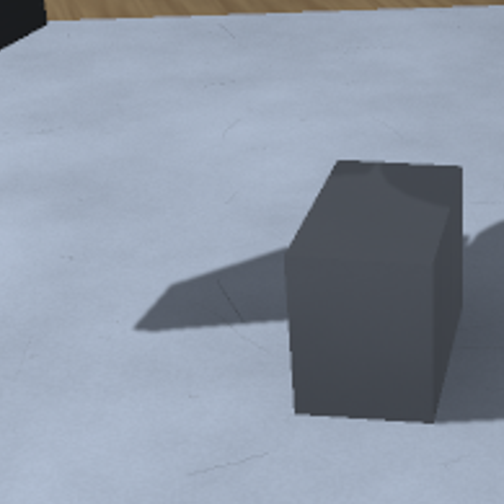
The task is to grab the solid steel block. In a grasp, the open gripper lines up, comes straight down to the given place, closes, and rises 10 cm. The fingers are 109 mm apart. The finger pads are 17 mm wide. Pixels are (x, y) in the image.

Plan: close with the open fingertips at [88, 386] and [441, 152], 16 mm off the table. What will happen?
It slips out as the fingers close.
